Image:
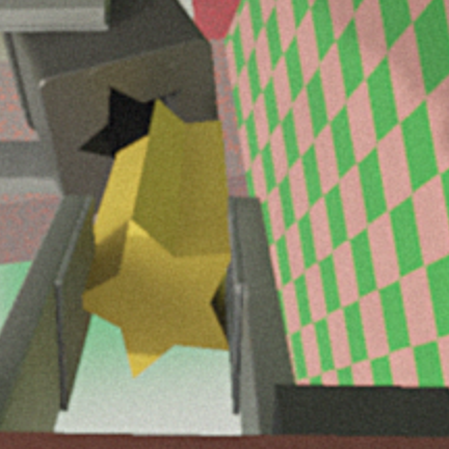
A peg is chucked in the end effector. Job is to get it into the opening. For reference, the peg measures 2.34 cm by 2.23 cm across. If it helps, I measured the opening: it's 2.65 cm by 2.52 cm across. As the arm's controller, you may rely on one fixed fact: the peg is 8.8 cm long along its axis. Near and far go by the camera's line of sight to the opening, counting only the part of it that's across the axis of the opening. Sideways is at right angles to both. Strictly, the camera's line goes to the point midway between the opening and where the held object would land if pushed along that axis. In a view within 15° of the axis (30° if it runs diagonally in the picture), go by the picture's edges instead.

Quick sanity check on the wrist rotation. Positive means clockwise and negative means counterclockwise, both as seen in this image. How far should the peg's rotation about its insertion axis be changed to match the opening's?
-9°
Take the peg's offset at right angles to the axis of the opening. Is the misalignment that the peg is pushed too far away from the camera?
Yes
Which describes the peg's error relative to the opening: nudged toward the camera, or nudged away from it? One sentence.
It's nudged away from the camera.
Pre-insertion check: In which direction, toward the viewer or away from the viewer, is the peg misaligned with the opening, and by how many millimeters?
Away from the viewer, 3 mm
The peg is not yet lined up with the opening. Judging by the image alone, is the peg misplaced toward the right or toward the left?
Toward the right
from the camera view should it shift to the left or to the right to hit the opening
to the left
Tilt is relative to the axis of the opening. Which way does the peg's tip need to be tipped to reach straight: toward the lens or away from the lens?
Toward the lens, by 24°.
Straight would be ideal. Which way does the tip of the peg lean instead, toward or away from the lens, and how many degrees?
Away from the lens, 24°
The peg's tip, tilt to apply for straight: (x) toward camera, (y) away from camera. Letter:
x
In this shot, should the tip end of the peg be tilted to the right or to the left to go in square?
It should be tilted to the left.
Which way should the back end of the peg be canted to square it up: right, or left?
It should be canted right.
